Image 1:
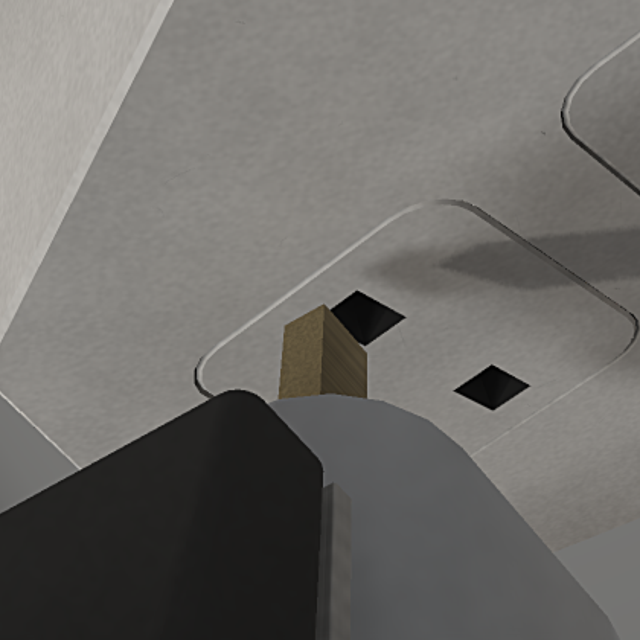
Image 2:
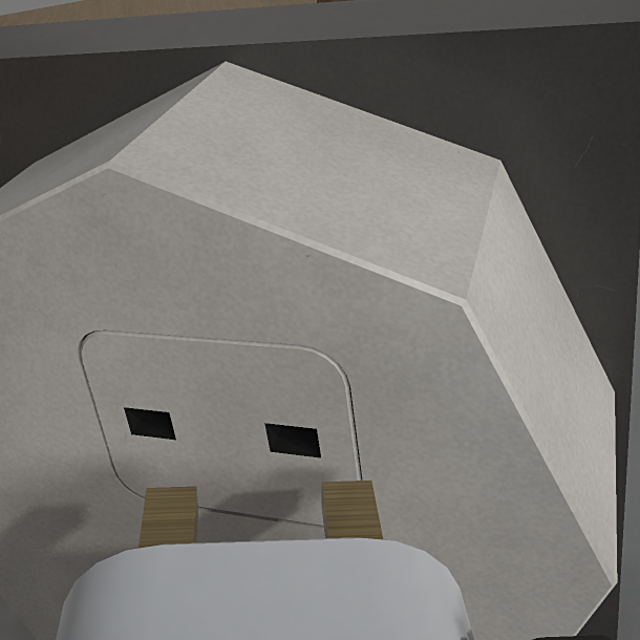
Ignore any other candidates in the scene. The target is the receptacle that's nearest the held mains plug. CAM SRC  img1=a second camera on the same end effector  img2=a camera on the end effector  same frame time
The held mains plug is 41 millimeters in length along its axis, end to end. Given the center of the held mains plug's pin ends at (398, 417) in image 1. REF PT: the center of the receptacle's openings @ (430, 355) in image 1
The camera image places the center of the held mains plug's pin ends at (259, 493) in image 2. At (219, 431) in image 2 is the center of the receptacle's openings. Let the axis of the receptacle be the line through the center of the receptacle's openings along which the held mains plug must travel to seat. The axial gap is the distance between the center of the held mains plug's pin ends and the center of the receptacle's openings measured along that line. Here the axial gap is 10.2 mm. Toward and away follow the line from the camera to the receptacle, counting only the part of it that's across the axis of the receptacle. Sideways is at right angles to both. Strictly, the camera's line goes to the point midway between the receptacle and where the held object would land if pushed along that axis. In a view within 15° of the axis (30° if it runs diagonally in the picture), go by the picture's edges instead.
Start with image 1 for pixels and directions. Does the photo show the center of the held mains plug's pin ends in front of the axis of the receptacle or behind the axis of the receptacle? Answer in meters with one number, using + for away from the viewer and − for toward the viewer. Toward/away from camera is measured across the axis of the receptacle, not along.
-0.009
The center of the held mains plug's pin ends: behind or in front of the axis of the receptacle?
In front
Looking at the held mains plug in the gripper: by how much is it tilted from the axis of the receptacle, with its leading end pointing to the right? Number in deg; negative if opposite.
10
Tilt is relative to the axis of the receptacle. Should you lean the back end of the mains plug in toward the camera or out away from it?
away
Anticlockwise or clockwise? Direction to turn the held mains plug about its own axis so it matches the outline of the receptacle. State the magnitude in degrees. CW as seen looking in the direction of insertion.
Anticlockwise, 7 degrees
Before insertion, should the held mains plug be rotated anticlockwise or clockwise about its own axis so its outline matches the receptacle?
Anticlockwise
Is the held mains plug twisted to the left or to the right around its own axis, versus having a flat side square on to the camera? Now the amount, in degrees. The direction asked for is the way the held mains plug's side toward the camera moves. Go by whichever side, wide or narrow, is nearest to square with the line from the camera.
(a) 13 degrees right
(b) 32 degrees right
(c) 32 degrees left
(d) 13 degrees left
c
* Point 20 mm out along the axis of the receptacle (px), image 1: (495, 546)
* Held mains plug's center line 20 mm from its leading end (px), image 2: (263, 628)
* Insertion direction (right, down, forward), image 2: [0.33, -0.48, 0.82]
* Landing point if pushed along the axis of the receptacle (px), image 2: (284, 439)
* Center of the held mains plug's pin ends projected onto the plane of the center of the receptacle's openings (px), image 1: (369, 323)
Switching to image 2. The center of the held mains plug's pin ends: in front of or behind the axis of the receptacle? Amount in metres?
In front, 0.005 m
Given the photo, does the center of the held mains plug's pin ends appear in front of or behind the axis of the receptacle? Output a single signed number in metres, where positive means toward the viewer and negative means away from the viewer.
0.005
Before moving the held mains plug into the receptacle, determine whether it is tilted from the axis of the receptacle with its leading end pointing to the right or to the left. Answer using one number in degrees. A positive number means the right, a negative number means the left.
-18
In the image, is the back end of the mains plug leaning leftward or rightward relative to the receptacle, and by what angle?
Rightward, 18°
